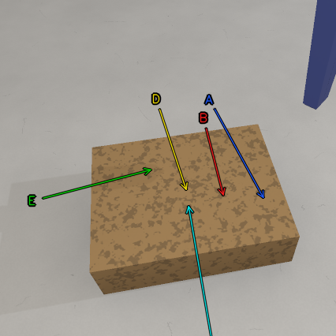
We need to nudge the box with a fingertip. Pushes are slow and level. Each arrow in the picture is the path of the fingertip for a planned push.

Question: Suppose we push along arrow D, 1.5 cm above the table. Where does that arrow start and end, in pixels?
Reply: From [159, 109] to [186, 189]

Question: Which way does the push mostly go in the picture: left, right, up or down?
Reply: down

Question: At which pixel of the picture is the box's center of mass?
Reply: [187, 201]

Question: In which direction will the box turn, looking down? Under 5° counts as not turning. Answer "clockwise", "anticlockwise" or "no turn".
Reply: no turn
